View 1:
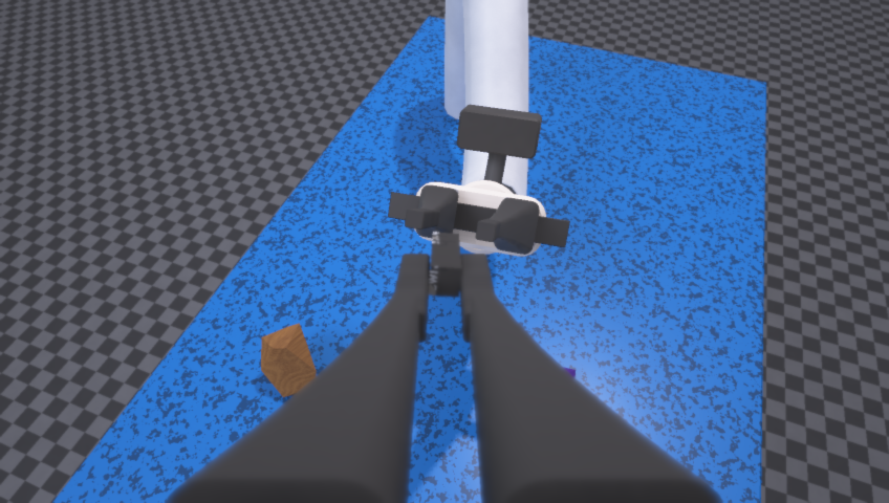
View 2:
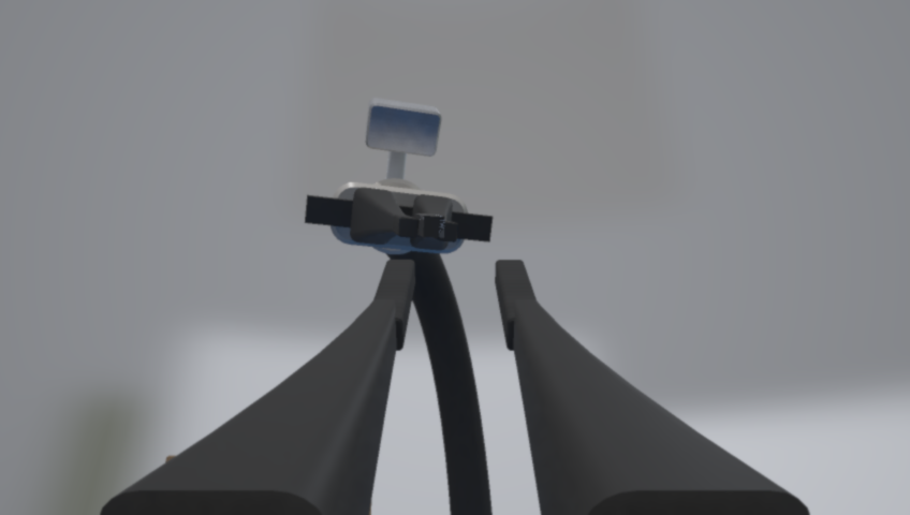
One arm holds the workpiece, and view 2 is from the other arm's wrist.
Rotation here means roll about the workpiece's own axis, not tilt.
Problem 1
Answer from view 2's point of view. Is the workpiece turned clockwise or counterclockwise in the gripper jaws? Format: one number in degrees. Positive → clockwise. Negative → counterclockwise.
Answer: -4.6
